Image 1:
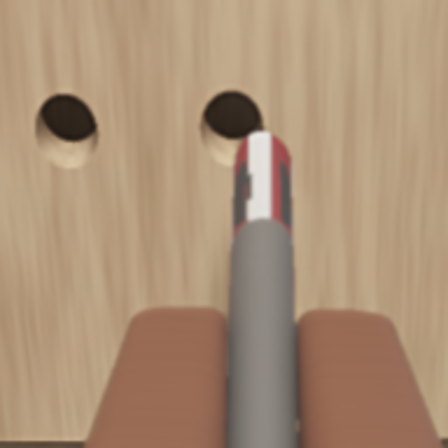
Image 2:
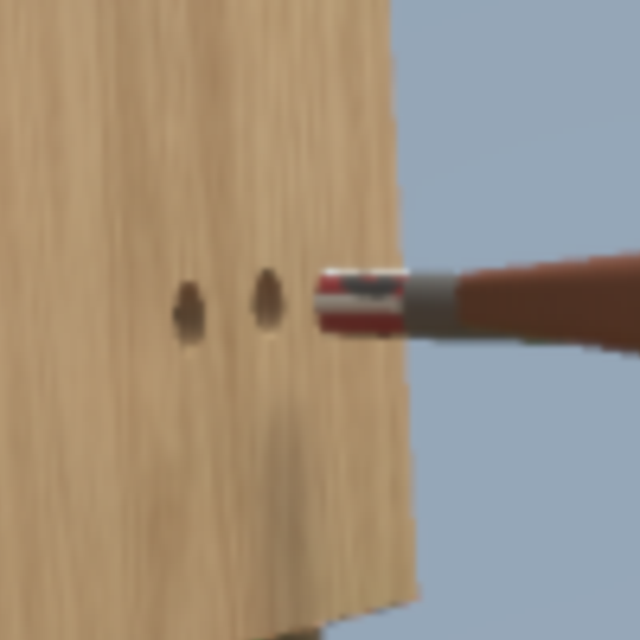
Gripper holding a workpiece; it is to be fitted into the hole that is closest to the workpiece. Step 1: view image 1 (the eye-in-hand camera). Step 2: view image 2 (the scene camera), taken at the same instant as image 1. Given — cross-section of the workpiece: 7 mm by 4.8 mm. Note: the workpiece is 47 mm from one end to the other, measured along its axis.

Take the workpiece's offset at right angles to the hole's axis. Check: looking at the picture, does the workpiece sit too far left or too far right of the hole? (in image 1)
Too far right

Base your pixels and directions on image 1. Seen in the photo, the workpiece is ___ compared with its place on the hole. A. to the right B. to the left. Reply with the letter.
A
